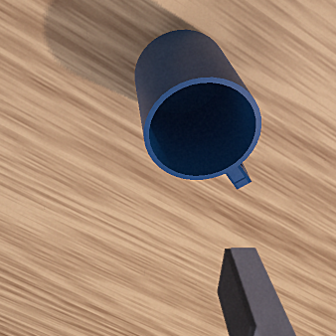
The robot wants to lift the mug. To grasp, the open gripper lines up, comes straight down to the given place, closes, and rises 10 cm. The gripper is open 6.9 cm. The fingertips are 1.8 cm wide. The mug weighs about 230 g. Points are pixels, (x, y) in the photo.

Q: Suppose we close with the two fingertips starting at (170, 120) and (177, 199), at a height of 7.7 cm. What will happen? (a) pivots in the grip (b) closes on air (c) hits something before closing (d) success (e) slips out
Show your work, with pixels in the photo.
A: Way in: clear.
The fingers overlap it by 2.1 cm from their tips.
Width at the pads: 1.2 cm
Once gripped, the pads press on it about 5° from head-on.
Weight: about 230 g
Center of mass: (192, 102), 3.3 cm horizontally from the middle of where it's gripped
The pads can hold that.
Answer: d
